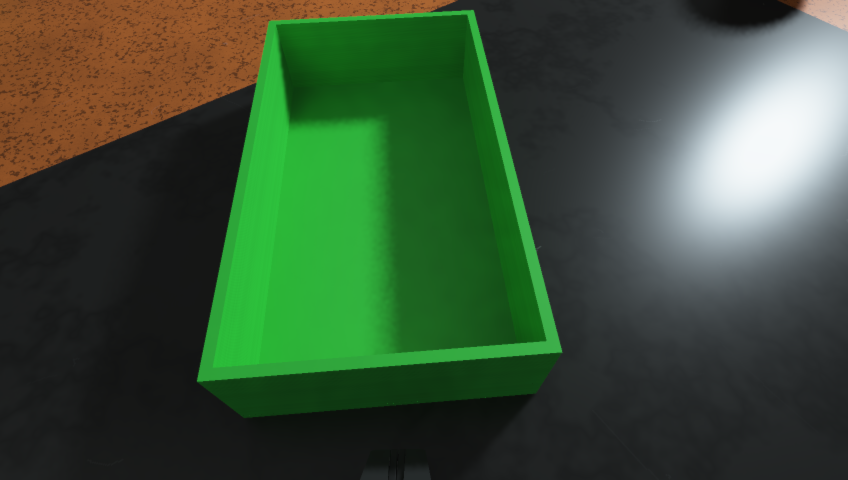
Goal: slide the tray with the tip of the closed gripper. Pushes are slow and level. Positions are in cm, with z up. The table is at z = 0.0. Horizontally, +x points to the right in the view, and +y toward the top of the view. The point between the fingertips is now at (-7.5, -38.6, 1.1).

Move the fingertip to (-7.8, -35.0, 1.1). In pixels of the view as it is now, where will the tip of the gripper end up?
(393, 351)

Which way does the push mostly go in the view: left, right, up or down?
up

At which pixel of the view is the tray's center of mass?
(381, 186)

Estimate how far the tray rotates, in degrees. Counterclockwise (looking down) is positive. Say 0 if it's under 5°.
0
